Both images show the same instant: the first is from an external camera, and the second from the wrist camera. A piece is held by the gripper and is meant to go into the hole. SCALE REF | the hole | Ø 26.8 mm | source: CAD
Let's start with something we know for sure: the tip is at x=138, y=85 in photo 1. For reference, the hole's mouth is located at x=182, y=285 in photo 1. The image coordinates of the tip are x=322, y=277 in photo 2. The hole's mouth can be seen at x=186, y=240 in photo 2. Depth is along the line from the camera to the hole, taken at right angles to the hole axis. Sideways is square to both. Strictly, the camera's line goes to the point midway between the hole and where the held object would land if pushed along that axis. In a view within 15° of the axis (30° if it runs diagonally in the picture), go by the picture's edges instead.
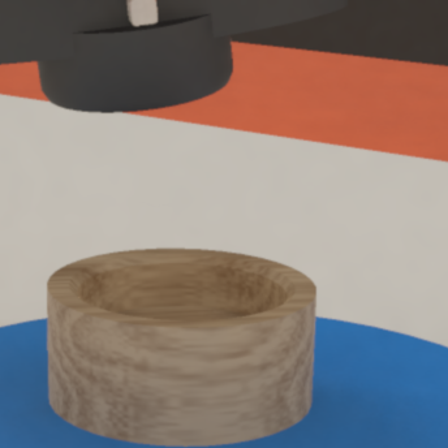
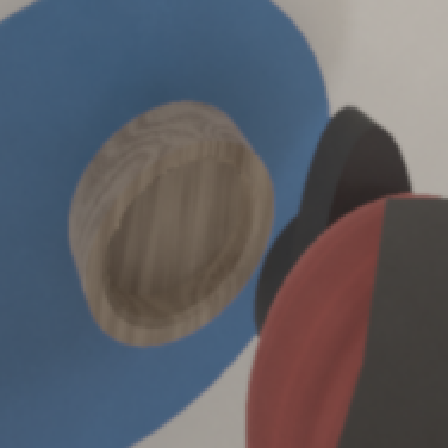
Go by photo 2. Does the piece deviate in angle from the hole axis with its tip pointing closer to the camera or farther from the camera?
farther

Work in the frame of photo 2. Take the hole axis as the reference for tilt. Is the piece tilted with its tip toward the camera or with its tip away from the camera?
It's tilted 8.4° with its tip away from the camera.

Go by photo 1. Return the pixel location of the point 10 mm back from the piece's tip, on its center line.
x=129, y=8

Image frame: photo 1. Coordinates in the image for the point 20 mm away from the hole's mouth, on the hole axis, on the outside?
x=185, y=128

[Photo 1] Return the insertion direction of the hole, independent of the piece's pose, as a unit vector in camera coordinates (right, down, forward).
[-0.04, 0.92, 0.39]

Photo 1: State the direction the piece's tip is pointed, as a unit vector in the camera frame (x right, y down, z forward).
[0.07, 0.88, 0.47]

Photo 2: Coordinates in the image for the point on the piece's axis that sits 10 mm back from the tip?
x=349, y=311

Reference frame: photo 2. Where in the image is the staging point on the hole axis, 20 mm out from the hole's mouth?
x=225, y=319

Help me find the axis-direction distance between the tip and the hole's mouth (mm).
22.3 mm

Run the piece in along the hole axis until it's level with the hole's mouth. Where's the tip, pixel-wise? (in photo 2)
x=269, y=200

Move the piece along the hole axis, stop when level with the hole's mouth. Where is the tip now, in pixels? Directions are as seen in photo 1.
x=137, y=251
